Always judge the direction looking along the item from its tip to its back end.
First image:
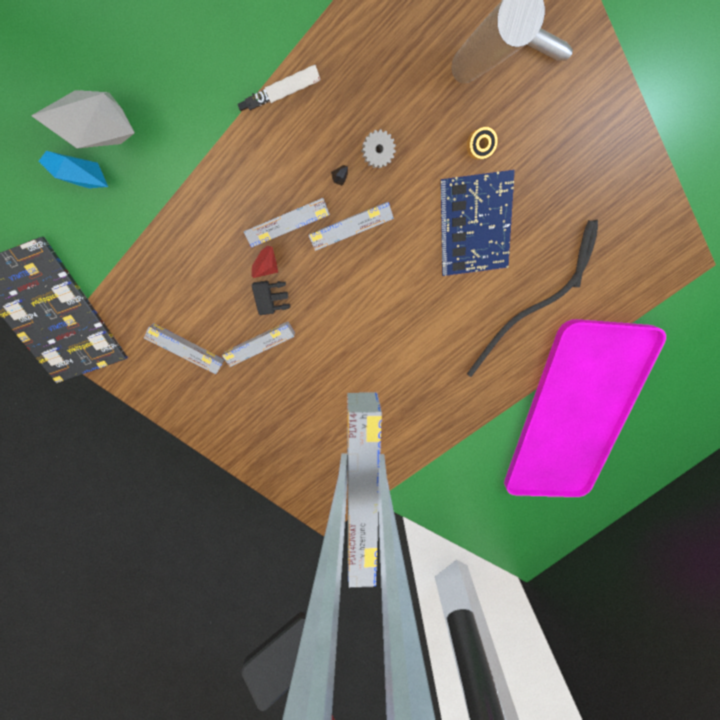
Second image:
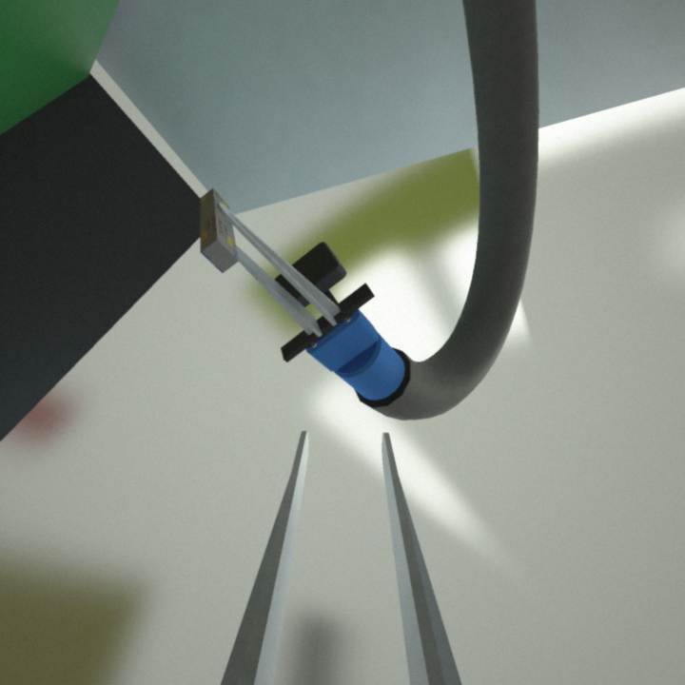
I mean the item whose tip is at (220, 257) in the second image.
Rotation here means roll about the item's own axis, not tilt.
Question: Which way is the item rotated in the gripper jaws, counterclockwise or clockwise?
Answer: Clockwise
